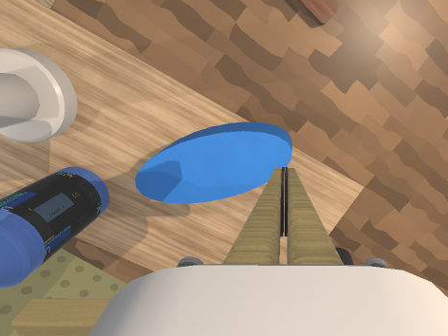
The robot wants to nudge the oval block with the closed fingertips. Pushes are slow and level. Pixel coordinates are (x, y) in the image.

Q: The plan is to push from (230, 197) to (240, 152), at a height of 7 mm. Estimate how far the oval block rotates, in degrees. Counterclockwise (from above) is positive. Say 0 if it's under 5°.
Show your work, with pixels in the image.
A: In the image, it goes mostly up.
The center of mass is at (217, 161). Projected to the push's height, it's at (220, 157).
The push's line passes right of the center of mass.
Pushing up, right of the center of mass, turns it counterclockwise.
Answer: 27
